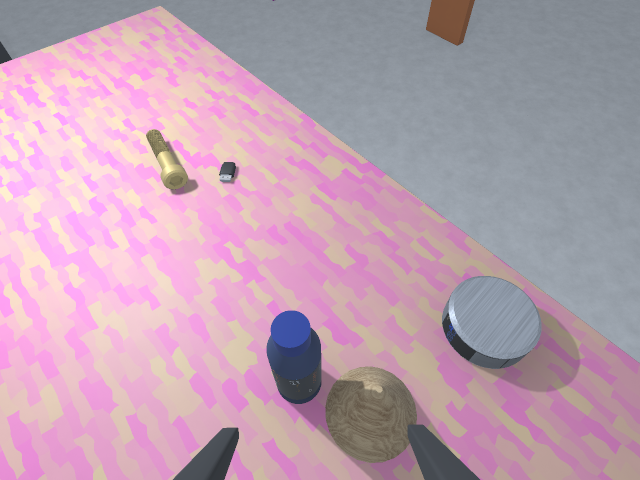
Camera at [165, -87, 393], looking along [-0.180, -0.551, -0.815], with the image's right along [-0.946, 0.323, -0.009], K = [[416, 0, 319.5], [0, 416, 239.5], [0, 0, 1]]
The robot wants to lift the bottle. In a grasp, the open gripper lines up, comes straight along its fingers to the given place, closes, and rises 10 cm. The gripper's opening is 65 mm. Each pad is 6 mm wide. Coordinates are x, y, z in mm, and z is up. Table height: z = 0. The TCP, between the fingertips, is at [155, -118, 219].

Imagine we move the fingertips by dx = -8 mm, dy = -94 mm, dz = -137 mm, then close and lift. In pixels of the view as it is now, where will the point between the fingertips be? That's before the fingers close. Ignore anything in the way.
[294, 341]

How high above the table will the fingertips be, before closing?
82 mm

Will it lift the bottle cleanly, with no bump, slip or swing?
Yes

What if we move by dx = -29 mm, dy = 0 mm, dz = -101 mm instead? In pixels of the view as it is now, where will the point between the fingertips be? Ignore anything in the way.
[368, 450]

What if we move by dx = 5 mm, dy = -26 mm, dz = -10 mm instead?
[291, 379]
